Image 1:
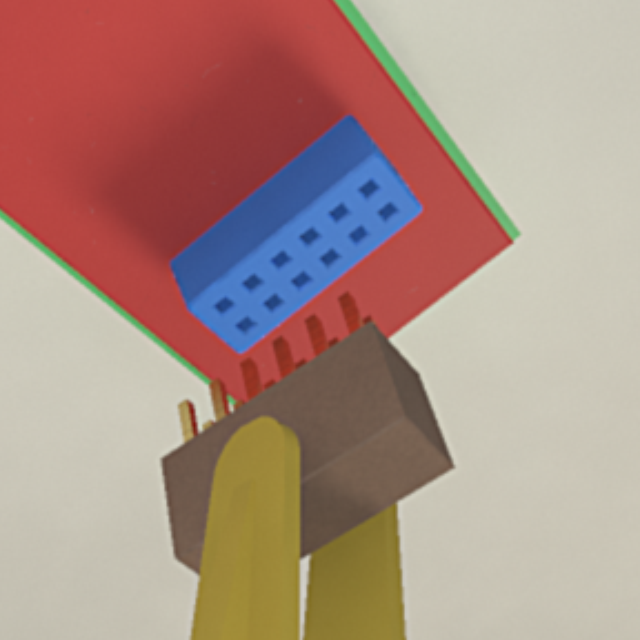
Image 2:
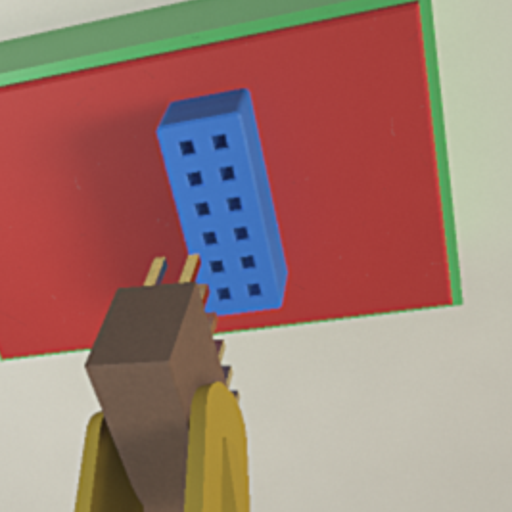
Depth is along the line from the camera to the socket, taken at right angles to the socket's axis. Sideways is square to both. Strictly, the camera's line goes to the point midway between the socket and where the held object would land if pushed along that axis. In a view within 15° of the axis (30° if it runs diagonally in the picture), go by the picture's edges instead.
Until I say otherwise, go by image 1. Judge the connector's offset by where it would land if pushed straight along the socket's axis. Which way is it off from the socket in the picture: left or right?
Left
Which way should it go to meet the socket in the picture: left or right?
Right
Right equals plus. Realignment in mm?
10 mm
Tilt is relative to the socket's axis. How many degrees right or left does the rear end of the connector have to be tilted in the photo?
6.9° right.
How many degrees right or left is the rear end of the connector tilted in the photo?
6.9° left.
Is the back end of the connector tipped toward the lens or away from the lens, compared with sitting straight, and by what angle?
Toward the lens, 2.6°
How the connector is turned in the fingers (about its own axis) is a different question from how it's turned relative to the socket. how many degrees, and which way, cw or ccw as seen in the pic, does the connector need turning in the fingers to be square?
12.0° ccw
